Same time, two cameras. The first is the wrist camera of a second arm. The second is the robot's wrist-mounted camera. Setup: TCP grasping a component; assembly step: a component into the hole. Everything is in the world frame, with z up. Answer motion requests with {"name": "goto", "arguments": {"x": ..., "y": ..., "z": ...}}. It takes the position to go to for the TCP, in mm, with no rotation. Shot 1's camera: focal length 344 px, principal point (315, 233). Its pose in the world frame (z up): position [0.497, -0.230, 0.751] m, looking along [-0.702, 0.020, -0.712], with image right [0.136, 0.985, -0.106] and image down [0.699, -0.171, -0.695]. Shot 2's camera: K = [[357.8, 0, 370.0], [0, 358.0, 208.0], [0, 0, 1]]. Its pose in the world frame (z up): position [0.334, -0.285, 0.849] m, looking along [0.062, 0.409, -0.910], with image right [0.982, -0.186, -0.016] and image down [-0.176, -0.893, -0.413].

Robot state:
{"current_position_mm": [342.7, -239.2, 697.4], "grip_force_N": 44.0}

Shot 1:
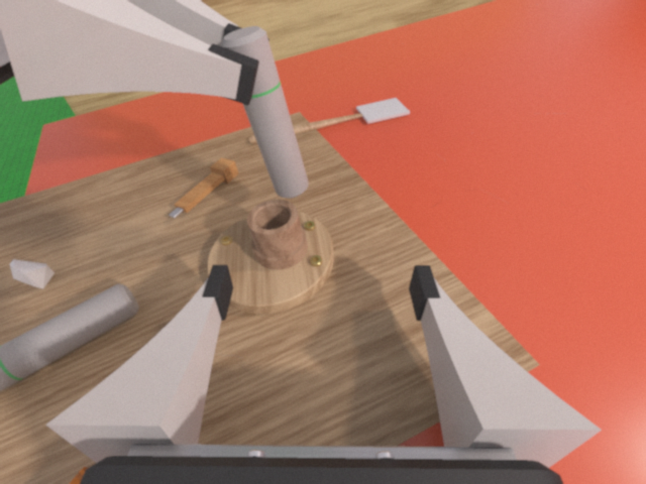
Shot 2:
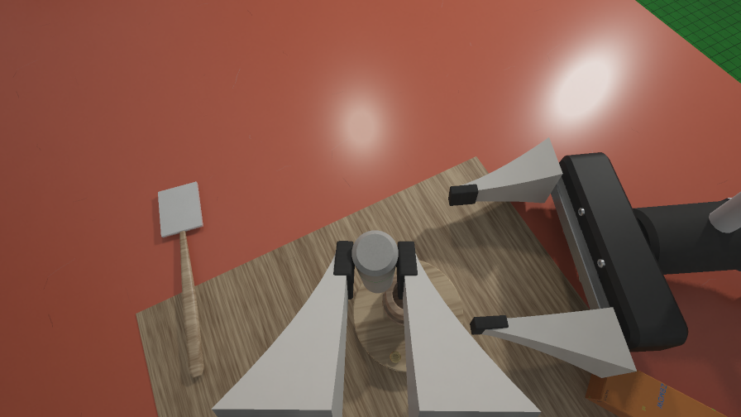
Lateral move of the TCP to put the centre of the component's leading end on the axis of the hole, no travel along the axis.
{"name": "goto", "arguments": {"x": 359.1, "y": -251.8, "z": 697.4}}

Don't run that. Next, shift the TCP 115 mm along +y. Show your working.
Now at [342.7, -239.2, 697.4]
Move by [0.0, 115.0, 0.0]
x: 342.7 + 0.0 = 342.7
y: -239.2 + 115.0 = -124.2
z: 697.4 + 0.0 = 697.4
Final answer: {"name": "goto", "arguments": {"x": 342.7, "y": -124.2, "z": 697.4}}
